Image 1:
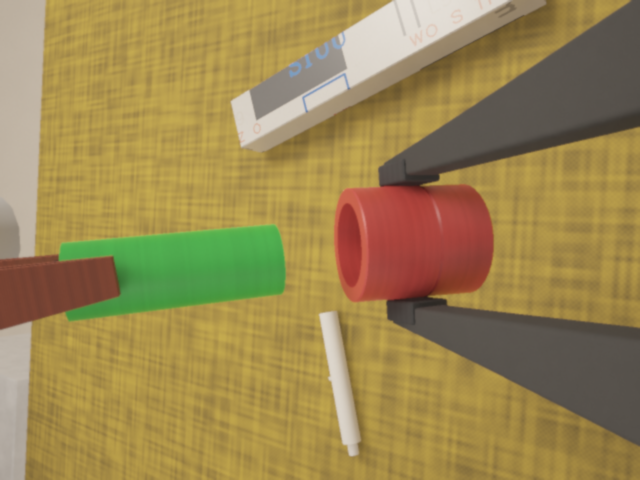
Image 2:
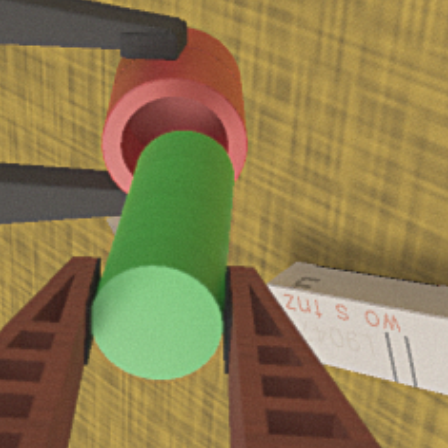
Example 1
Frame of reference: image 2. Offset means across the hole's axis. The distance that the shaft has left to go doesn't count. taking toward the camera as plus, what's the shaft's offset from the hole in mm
+3 mm

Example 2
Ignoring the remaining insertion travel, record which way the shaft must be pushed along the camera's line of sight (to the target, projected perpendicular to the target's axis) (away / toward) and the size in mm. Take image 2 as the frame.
Away, 3 mm

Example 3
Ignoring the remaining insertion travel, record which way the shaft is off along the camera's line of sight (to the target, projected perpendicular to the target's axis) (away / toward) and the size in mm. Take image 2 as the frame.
Toward, 3 mm

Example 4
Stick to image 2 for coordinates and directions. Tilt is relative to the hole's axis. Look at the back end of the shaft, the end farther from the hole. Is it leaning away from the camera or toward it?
Toward it

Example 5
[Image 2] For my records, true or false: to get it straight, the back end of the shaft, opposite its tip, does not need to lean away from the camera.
False

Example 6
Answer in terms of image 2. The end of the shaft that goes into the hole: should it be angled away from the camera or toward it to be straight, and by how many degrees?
Toward the camera, 2°

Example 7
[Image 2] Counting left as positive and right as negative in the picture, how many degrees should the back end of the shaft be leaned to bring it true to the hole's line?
-4°

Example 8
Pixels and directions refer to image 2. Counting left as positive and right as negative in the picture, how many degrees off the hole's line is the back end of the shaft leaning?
4°

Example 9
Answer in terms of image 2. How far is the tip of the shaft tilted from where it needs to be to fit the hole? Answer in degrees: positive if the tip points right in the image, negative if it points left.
+4°

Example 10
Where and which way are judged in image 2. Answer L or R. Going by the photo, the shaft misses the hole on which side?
R

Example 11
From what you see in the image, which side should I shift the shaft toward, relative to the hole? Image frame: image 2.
The left
